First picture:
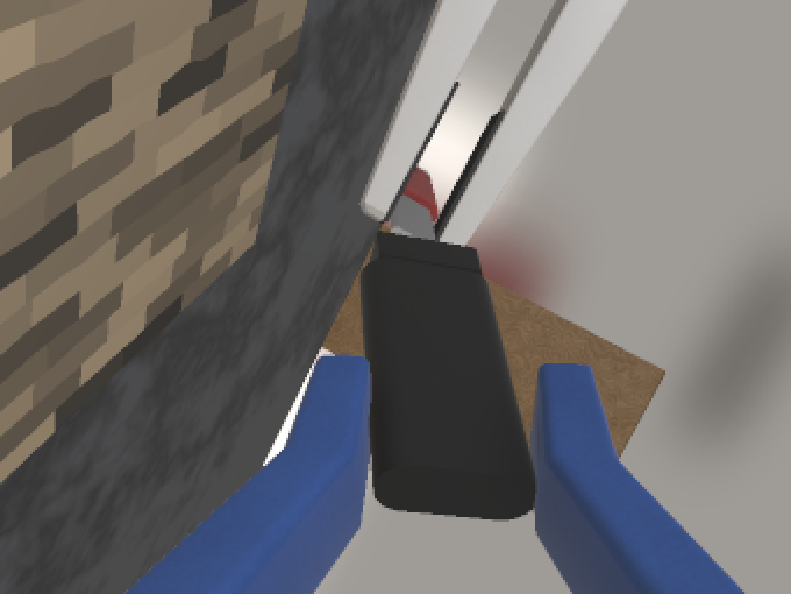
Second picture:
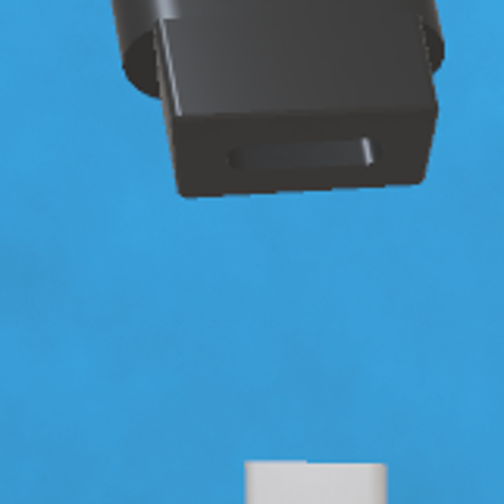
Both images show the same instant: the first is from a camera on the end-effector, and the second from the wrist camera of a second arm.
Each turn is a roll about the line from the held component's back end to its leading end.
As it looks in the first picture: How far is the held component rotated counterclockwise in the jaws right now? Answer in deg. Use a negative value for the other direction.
-14
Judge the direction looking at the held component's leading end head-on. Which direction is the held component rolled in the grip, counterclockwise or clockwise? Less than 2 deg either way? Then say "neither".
Counterclockwise
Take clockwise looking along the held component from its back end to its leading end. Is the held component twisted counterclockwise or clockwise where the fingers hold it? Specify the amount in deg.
Clockwise, 14 deg
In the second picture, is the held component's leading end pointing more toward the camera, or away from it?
Toward
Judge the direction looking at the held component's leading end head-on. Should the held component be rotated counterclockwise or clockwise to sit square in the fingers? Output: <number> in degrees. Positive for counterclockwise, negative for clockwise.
-14
